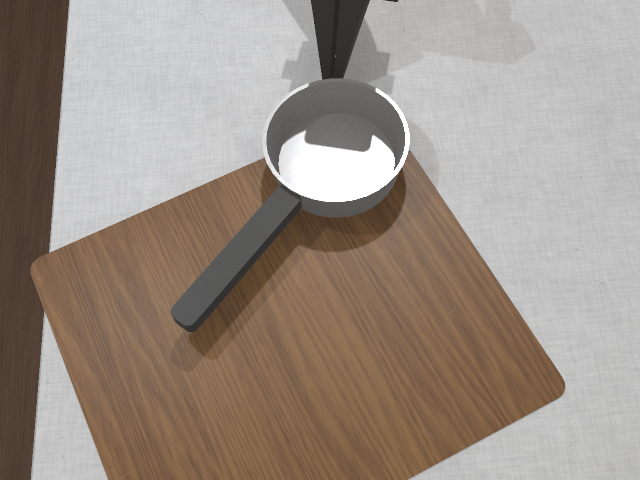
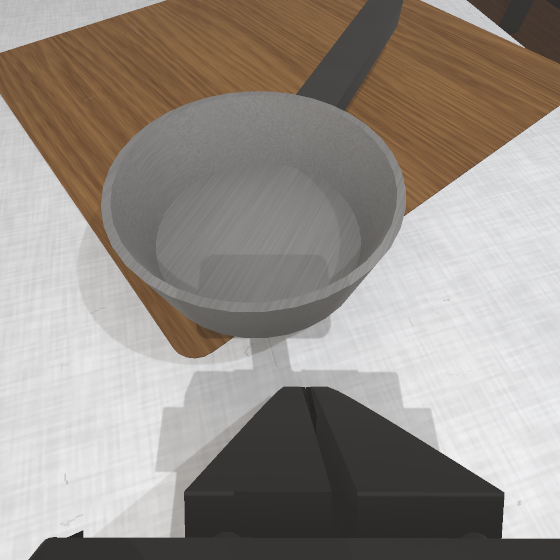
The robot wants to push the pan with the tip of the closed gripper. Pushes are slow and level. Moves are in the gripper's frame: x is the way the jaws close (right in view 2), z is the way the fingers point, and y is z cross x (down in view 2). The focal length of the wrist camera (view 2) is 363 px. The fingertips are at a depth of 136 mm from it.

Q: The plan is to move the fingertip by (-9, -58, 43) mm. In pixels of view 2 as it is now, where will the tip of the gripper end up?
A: (282, 246)

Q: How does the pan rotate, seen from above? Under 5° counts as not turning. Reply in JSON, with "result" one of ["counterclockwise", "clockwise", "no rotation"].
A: {"result": "no rotation"}

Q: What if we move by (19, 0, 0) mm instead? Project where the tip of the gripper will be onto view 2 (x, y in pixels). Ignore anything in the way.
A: (354, 403)
